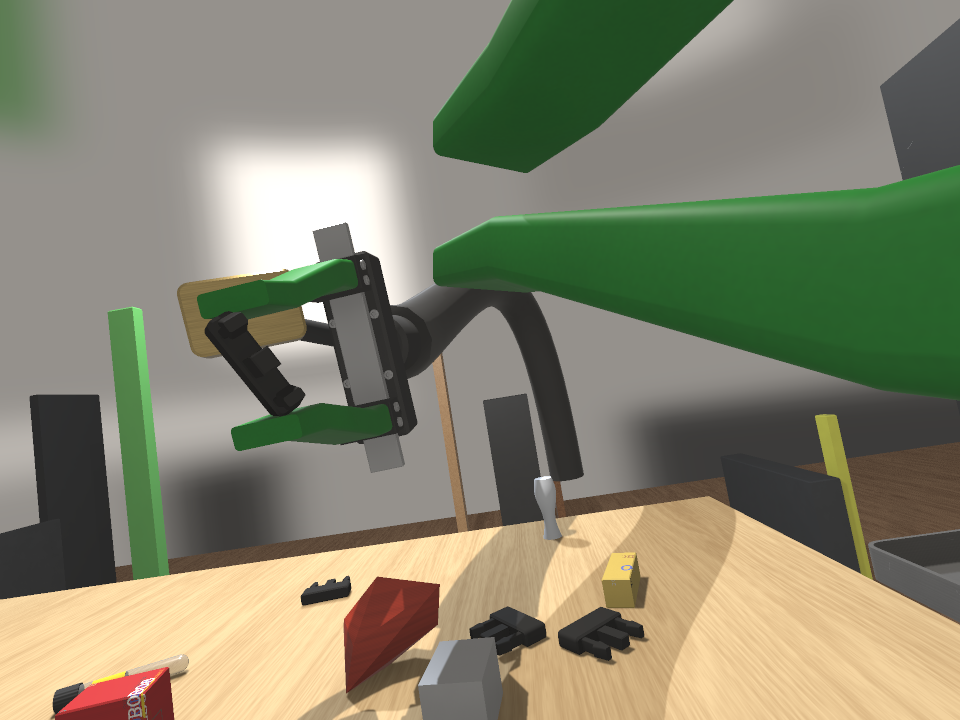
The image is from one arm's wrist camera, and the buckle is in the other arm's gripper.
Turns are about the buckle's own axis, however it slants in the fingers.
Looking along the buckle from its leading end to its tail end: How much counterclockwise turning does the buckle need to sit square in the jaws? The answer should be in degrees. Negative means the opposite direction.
-23
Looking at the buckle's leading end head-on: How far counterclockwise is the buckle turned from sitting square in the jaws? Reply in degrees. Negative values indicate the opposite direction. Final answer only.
23
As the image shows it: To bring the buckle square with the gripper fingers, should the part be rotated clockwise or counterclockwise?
clockwise
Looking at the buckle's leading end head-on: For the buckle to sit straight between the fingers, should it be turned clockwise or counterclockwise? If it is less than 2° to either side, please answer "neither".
clockwise
